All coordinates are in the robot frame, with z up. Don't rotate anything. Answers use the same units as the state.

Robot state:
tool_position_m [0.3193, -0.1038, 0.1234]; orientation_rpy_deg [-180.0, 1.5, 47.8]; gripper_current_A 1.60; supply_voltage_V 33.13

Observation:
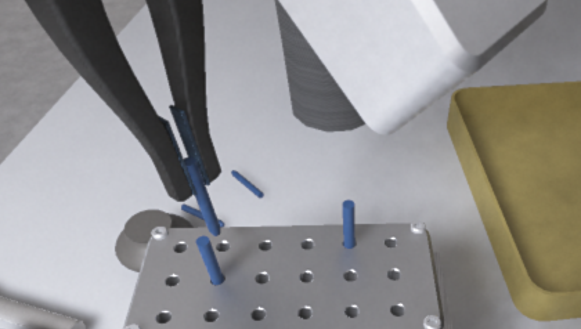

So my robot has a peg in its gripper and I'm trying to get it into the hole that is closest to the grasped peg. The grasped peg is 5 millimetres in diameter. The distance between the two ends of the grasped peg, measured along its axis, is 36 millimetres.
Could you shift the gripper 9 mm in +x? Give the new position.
[0.3283, -0.1038, 0.1234]
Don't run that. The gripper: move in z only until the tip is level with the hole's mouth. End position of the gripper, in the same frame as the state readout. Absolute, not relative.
[0.3193, -0.1038, 0.1140]
